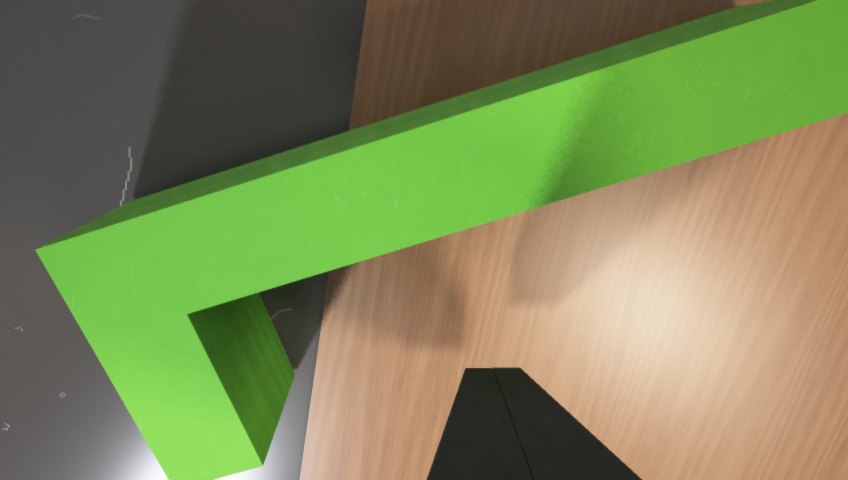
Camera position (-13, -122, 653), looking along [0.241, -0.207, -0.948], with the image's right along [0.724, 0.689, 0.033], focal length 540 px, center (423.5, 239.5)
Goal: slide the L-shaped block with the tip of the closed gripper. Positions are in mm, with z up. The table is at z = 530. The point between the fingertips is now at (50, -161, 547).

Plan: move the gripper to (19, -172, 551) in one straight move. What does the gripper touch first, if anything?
Nothing
